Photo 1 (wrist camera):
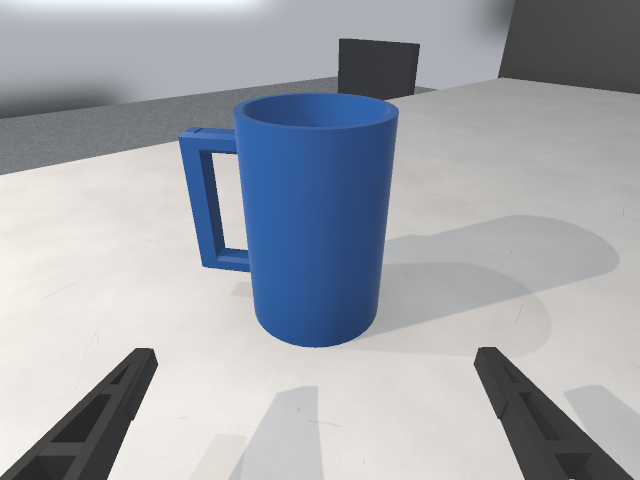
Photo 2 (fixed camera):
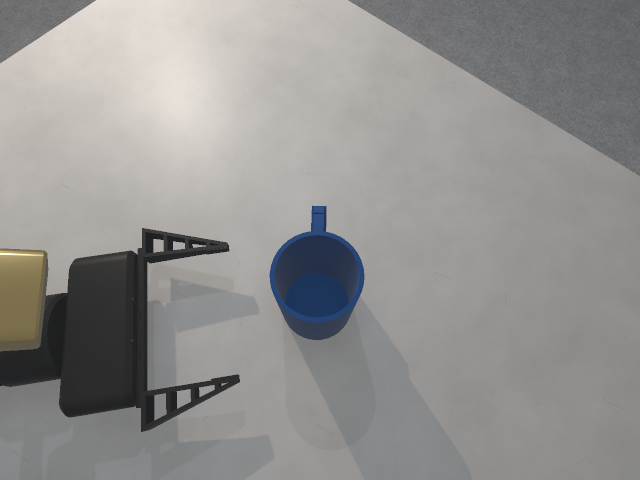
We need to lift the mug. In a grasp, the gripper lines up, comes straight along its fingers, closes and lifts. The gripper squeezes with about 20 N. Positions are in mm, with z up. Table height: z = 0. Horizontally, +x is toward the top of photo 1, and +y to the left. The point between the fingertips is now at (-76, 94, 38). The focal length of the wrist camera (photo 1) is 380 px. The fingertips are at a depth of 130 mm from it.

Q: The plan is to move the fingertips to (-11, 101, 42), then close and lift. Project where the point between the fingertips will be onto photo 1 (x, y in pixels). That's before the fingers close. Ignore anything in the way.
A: (303, 244)

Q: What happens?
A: It's held firmly, and lifts cleanly.
